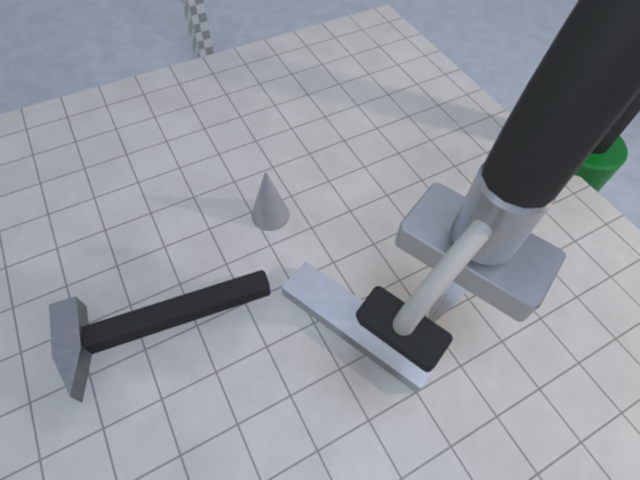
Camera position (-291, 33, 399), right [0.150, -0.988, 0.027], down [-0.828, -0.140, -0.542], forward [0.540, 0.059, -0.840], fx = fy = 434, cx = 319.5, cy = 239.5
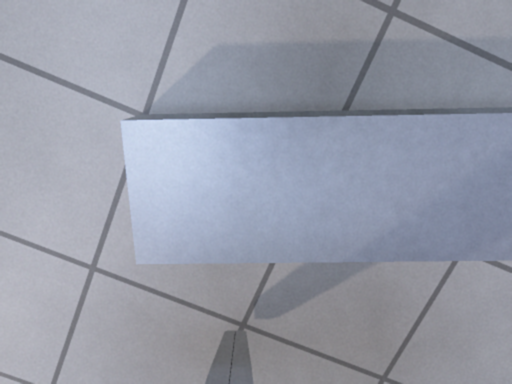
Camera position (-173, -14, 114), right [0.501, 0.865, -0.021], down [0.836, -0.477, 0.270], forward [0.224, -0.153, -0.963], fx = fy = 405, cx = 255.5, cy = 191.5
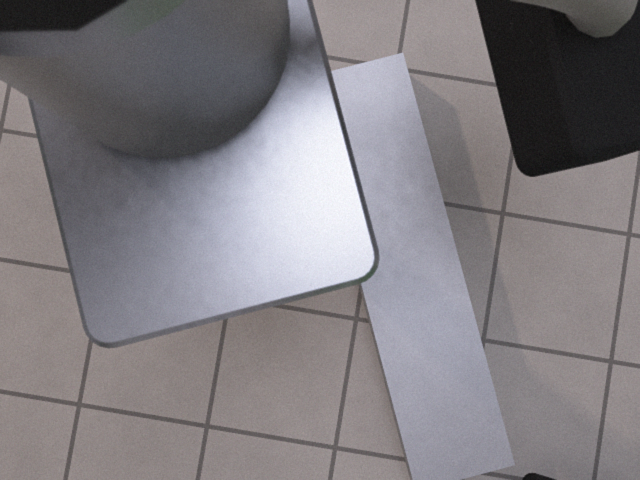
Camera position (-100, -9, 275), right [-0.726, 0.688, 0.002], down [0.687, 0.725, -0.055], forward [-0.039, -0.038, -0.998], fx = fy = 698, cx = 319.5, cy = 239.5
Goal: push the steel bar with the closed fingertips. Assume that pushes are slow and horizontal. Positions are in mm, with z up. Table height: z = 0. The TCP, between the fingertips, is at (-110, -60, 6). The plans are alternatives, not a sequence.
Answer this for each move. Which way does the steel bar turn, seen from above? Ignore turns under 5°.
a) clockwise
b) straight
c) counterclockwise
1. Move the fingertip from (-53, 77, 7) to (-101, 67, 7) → c
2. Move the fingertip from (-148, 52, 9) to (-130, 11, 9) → b
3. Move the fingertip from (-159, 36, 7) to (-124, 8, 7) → b
